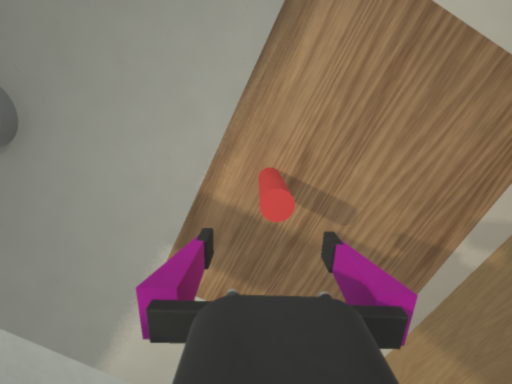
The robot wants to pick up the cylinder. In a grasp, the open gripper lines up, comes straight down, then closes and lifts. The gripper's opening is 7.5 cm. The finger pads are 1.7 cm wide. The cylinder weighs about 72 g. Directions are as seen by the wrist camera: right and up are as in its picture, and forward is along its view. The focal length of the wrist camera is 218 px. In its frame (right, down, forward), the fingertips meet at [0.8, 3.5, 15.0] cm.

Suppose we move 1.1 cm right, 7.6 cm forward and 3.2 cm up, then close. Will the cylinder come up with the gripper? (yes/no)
yes

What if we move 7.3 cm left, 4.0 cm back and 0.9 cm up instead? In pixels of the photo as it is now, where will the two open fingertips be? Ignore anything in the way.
[53, 240] and [201, 245]

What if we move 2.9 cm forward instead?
[220, 234] and [311, 236]

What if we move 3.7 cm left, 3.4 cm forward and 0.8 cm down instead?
[177, 241] and [266, 243]

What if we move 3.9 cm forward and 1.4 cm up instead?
[222, 214] and [308, 217]

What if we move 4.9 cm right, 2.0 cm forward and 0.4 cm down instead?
[280, 241] and [376, 243]

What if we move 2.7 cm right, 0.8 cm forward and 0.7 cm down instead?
[253, 248] and [356, 250]

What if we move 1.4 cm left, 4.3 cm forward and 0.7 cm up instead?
[207, 222] and [291, 224]

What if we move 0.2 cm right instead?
[216, 241] and [324, 244]
